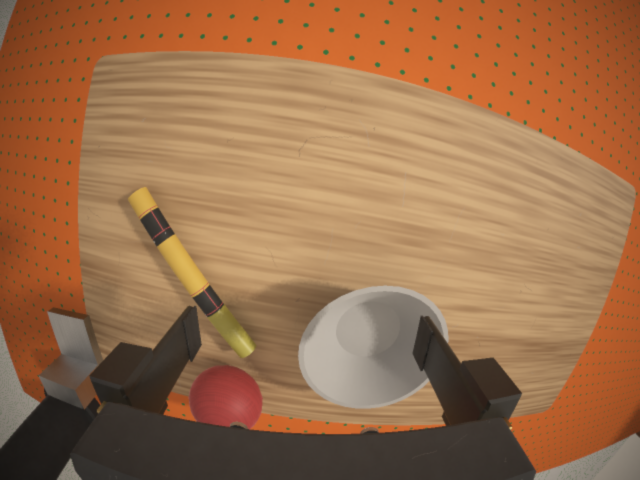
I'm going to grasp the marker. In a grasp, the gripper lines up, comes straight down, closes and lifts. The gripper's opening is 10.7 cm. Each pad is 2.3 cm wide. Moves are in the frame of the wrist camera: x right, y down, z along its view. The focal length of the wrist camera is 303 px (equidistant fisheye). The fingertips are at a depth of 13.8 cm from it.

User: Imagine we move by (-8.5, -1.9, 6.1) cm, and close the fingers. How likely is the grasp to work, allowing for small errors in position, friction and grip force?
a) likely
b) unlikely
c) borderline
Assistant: a

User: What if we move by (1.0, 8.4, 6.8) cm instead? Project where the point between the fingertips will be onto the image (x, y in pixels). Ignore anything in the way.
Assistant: (325, 408)

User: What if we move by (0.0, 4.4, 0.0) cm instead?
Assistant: (308, 412)

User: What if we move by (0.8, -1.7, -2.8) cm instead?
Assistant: (326, 313)

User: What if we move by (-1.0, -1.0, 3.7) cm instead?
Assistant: (292, 298)

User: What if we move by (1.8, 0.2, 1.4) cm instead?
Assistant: (343, 330)

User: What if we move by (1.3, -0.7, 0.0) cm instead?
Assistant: (336, 320)

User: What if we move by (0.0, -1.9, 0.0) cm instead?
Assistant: (307, 295)

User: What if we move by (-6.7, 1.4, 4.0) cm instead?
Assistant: (206, 331)
